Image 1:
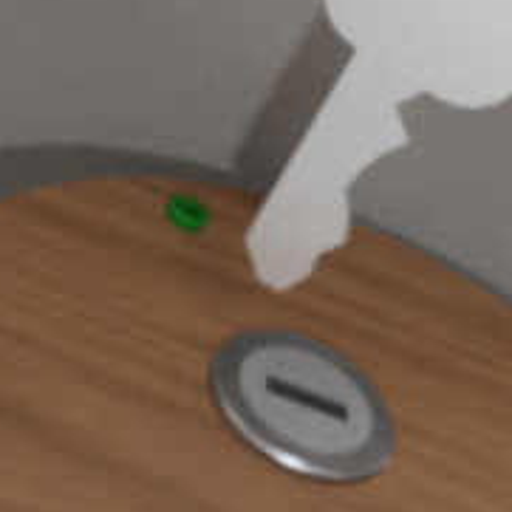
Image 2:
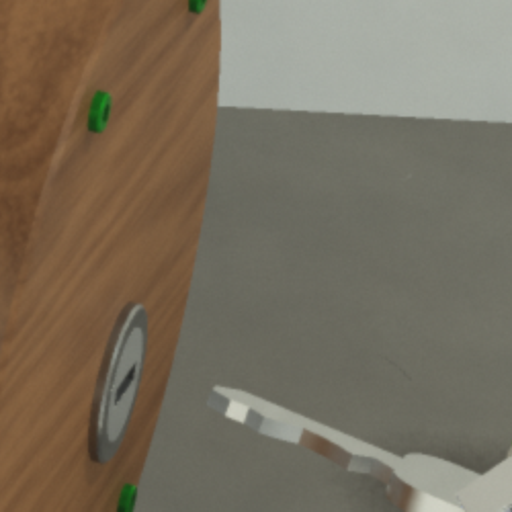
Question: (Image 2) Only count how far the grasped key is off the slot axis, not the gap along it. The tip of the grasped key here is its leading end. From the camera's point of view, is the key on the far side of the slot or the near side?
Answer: The far side

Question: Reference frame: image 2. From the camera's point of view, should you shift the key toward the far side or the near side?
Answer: The near side

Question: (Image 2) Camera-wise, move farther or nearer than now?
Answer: Nearer

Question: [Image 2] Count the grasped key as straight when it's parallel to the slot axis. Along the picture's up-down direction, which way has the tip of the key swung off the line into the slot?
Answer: Upward

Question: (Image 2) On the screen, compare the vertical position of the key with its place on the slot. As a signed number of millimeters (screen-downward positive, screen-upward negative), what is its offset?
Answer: -1.2 mm
